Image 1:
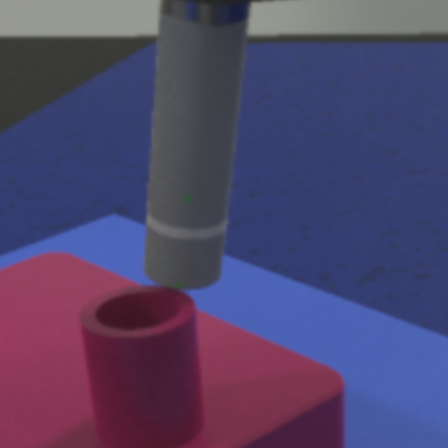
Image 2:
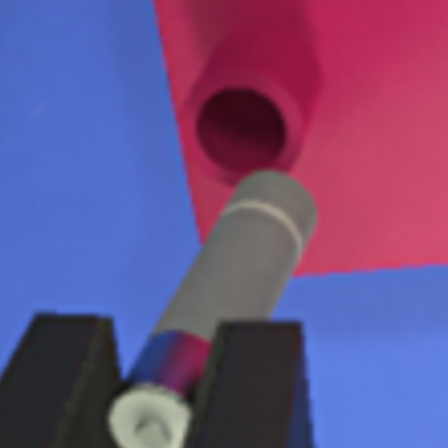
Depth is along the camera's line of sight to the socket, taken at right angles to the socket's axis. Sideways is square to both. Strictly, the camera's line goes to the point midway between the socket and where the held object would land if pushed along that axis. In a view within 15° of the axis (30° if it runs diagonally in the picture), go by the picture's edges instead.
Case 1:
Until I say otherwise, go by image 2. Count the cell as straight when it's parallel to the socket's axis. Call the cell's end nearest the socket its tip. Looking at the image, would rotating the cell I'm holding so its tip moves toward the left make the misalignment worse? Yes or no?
No
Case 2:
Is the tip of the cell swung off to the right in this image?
Yes.
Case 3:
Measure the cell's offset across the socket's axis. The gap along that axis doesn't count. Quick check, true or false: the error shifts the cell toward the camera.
False
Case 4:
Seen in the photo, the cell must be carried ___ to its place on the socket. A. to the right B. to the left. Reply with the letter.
B
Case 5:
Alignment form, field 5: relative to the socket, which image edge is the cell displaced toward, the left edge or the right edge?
Right edge
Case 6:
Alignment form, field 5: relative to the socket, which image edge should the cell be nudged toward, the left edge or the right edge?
Left edge
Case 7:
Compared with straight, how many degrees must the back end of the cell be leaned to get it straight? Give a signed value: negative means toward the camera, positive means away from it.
-8°
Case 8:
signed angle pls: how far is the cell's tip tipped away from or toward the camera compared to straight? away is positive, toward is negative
-8°
